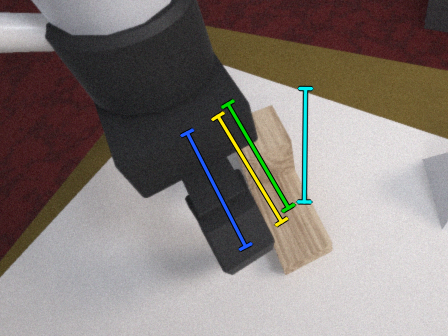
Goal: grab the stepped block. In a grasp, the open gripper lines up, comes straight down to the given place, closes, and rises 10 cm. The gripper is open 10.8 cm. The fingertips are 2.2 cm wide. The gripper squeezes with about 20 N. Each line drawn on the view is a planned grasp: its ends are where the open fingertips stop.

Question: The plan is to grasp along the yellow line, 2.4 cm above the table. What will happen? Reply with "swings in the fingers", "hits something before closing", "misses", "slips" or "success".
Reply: success
